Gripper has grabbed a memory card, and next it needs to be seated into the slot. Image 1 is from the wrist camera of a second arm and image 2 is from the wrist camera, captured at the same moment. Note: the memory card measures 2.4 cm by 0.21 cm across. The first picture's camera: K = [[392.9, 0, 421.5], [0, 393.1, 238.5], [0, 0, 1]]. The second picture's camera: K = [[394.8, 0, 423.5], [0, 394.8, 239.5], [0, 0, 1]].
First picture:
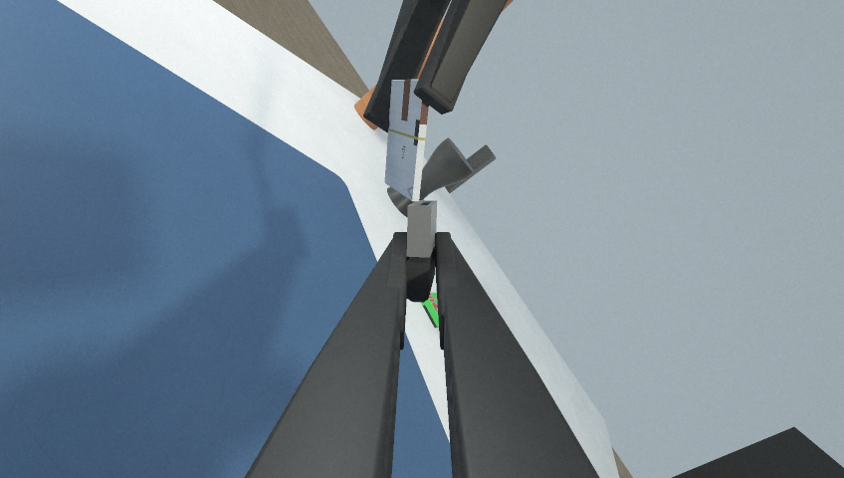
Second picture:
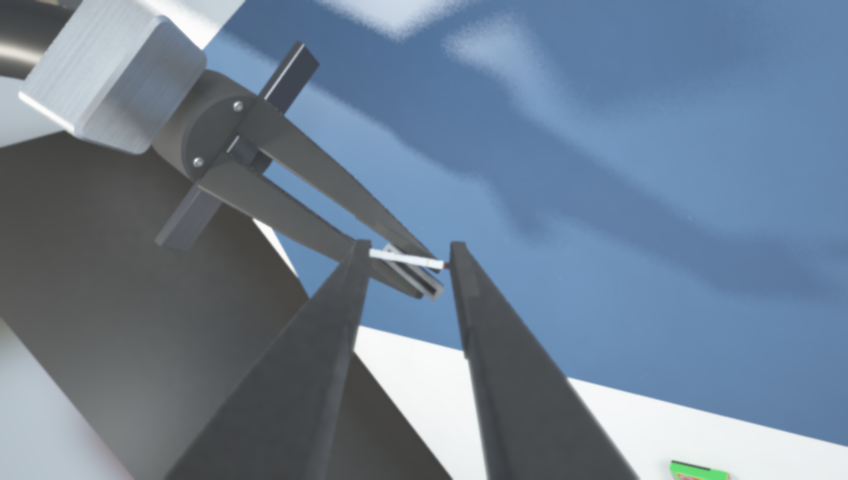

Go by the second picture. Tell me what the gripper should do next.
Swing the memory card's rear end 11 deg to the right and 2 deg toward the bottom of the picture, pivoting on its leading end. Roll it 30 deg clockwise, as seen from its rear end. Shift the memory card 6.7 mm to the left and 4.3 mm toward the bottom of the picture. Then slide it straight in.
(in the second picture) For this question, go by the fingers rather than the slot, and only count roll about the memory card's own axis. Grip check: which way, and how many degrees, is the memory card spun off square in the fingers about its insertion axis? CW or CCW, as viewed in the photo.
CW 9°
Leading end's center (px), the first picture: x=400, y=191
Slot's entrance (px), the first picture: x=424, y=202
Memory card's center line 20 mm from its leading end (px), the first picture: x=406, y=124
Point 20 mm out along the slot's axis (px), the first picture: x=426, y=134
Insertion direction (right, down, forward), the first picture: [-0.03, 0.99, 0.15]
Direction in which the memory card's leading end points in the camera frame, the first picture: [-0.10, 0.94, 0.33]
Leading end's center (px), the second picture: x=428, y=261
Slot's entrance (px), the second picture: x=411, y=272
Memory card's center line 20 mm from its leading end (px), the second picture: x=414, y=259
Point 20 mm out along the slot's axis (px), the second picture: x=406, y=275
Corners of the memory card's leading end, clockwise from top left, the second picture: x=398, y=253, x=459, y=264, x=458, y=269, x=397, y=259
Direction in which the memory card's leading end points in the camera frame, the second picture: [0.23, 0.08, 0.97]
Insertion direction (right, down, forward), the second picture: [0.04, 0.04, 1.00]
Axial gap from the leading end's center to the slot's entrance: 3.0 mm
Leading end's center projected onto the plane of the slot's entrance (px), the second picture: x=428, y=261
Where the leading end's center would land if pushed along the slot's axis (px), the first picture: x=400, y=201
